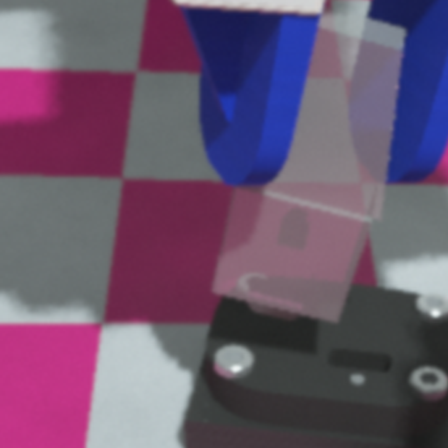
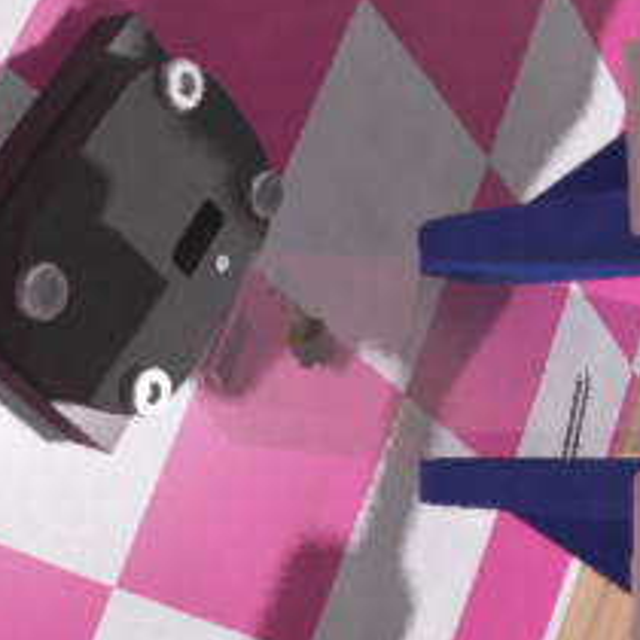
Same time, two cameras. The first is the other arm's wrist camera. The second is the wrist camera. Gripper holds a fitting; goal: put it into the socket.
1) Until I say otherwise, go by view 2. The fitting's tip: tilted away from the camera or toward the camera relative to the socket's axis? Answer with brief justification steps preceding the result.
If it were straight, the fitting would be seen about 46° from end-on
It's seen about 59° from end-on
Its rear end leans 59 - 46 = 13° away from the camera, so its tip points toward the camera
Answer: Toward
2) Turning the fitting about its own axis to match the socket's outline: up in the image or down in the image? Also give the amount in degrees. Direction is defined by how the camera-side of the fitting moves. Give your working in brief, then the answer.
Across its tip, its midline runs from x=190, y=370 to x=209, y=319
Matched to the socket, that would run from x=190, y=370 to x=209, y=319
So it's rolled about 0°
Answer: 0°
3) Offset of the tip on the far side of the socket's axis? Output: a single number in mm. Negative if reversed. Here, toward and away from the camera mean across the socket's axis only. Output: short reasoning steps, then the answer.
View 2: tip at x=200, y=344, socket at x=198, y=237
View 1: tip at x=273, y=309, socket at x=360, y=360
Let g be the gap along the axis, d the offset away from view 2's camera, and s the offset downward in view 2
s ≈ 12.5 mm
In view 2 it looks 1.2 mm out along the axis: 0.71 g + 0.7 d - 0.05 s = 1.2
In view 1 it looks 6.5 mm out along the axis: 0.78 g - 0.54 d - 0.32 s = 6.5
Solving: g = 9.0 mm, d = -6.5 mm
Answer: -6.5
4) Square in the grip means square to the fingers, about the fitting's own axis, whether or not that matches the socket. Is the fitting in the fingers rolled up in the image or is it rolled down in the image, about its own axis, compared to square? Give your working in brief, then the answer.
Across its tip, its midline runs from x=190, y=370 to x=209, y=319
Square in the fingers, that would run from x=197, y=374 to x=202, y=314
So it's rolled about 29° up in the image
Answer: Up
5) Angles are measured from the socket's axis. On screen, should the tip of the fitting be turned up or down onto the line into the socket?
up
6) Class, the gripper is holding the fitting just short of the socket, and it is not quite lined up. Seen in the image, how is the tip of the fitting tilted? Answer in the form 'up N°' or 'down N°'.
down 4°
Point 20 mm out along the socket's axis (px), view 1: x=370, y=255
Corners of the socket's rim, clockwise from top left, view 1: x=330, y=347, x=392, y=354, x=390, y=373, x=327, y=365
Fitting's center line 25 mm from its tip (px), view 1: x=306, y=187
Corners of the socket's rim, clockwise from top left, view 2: x=207, y=194, x=227, y=218, x=189, y=281, x=168, y=257
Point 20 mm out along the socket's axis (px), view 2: x=326, y=248
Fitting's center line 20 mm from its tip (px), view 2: x=363, y=356
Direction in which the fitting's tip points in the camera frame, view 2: [-0.90, -0.10, 0.42]
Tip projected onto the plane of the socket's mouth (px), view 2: x=147, y=335
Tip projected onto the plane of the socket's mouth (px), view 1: x=271, y=354
